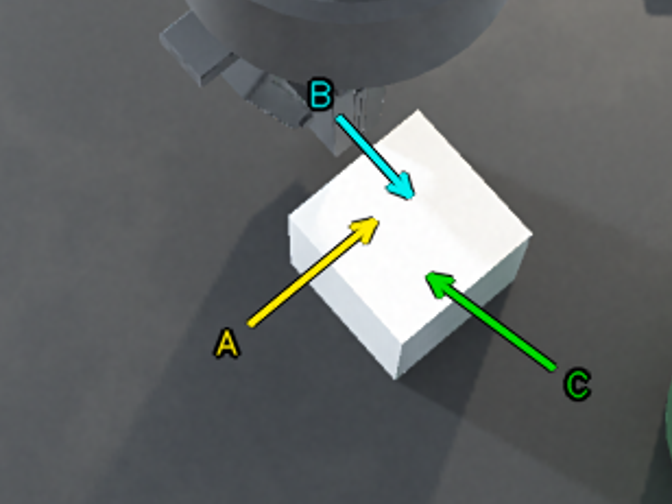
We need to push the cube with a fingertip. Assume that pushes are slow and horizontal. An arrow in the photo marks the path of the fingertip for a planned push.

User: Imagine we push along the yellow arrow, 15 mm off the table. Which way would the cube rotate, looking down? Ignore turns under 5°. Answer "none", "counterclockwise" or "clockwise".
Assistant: clockwise
